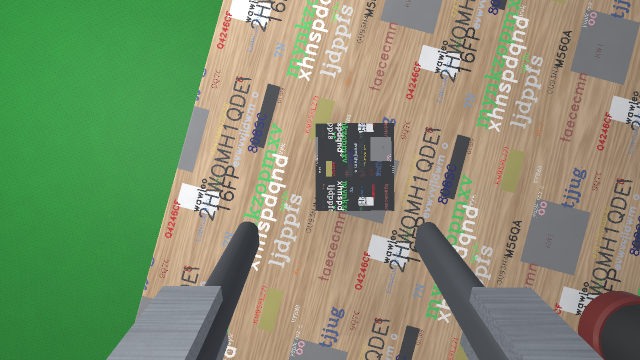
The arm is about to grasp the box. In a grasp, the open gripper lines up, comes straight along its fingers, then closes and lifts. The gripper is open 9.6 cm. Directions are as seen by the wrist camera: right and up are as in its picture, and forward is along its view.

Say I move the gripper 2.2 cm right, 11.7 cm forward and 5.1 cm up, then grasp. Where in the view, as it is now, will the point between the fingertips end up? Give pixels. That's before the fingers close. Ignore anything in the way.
(351, 164)

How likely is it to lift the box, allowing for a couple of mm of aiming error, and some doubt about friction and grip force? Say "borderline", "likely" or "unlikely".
likely
